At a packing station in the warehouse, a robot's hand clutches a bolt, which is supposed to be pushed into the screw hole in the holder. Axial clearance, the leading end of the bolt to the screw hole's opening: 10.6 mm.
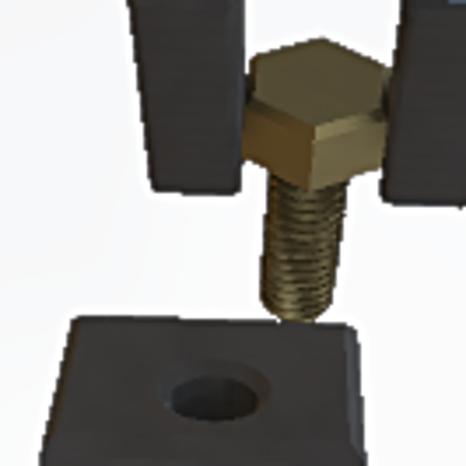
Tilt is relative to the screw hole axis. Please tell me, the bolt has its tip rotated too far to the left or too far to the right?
Too far to the left.
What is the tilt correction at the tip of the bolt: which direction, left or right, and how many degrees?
Right, 2°
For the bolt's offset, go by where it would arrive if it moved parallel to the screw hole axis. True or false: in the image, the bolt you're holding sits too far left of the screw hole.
False
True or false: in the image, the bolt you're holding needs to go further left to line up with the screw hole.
True
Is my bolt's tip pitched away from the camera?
Yes.
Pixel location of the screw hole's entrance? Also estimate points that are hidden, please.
x=213, y=389
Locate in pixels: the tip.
x=295, y=296
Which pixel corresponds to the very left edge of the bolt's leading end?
x=258, y=294
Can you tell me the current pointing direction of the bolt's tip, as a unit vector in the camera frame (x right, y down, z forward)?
[-0.03, 0.57, 0.82]
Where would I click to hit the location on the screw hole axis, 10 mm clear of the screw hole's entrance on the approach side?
x=215, y=305
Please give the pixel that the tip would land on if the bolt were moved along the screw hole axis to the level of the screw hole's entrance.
x=290, y=385
